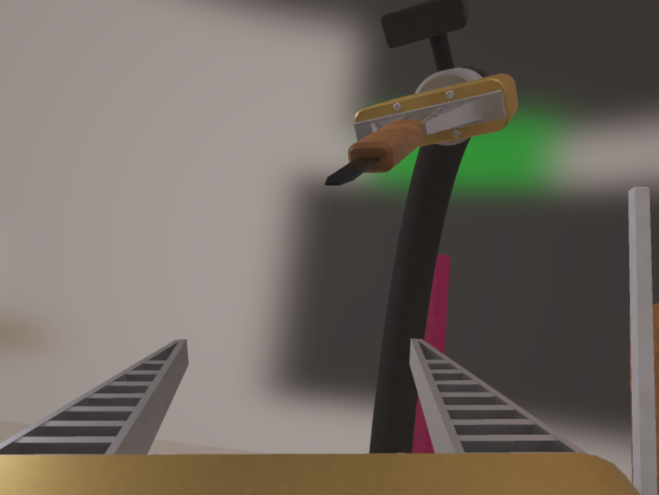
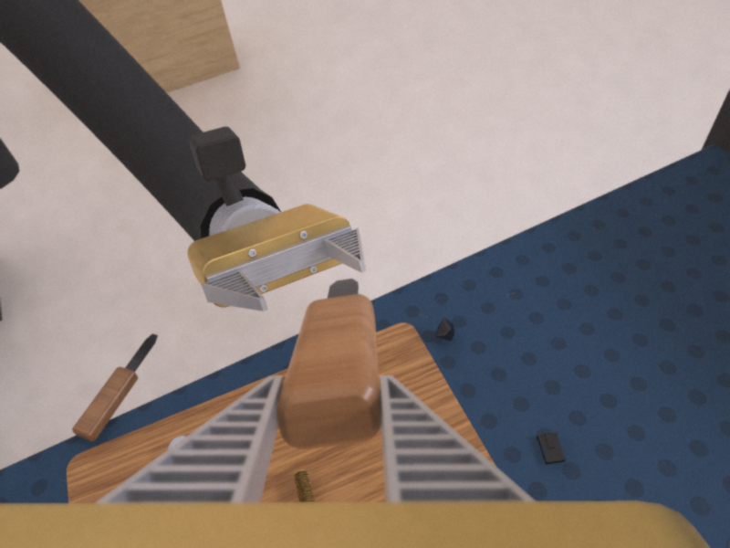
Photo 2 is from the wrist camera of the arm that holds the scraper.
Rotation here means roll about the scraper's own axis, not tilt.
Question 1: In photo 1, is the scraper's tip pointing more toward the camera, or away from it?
Toward
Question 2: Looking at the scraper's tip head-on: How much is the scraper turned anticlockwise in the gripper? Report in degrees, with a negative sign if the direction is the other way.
-9
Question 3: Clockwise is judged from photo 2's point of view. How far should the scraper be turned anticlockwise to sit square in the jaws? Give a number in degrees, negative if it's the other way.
-9
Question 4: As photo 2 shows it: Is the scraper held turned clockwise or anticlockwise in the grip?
Anticlockwise
